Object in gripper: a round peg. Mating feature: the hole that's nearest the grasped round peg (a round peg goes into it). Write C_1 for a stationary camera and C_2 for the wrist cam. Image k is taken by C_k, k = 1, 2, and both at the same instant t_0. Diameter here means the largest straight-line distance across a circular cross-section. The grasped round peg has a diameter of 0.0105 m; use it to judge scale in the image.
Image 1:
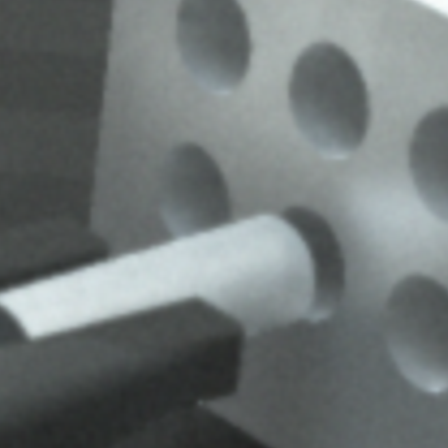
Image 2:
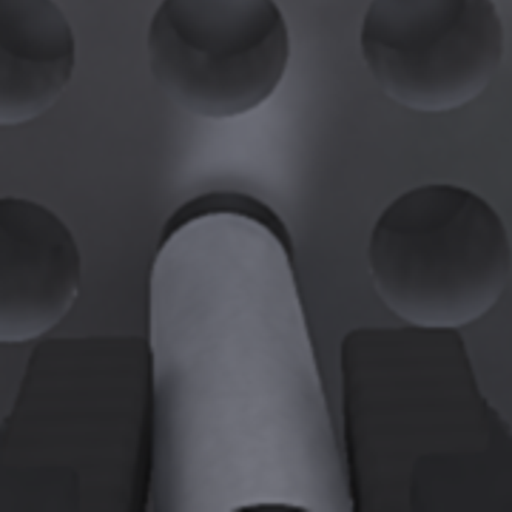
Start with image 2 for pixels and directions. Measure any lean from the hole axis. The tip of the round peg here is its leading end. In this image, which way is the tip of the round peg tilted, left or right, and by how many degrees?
Left, 5 degrees
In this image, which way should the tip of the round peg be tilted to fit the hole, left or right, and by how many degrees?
Right, 5 degrees
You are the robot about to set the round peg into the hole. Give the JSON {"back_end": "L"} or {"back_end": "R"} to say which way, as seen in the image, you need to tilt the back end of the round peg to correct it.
{"back_end": "L"}
